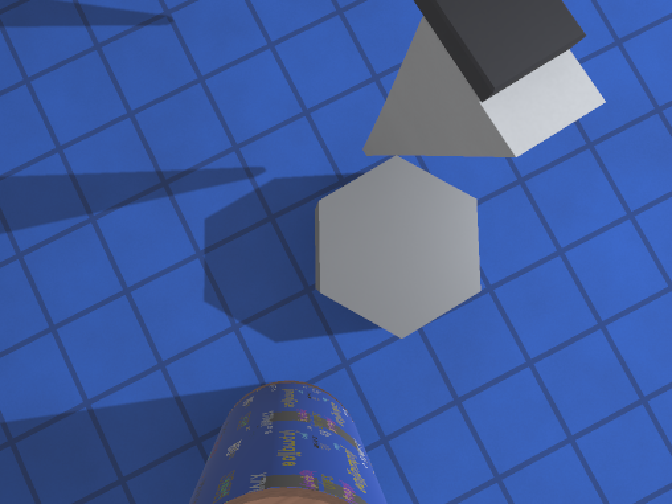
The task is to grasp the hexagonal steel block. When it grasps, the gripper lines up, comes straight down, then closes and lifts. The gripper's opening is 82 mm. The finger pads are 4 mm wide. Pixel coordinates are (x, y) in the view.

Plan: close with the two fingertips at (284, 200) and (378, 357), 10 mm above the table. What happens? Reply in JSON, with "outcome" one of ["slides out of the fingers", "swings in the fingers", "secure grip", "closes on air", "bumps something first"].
{"outcome": "slides out of the fingers"}
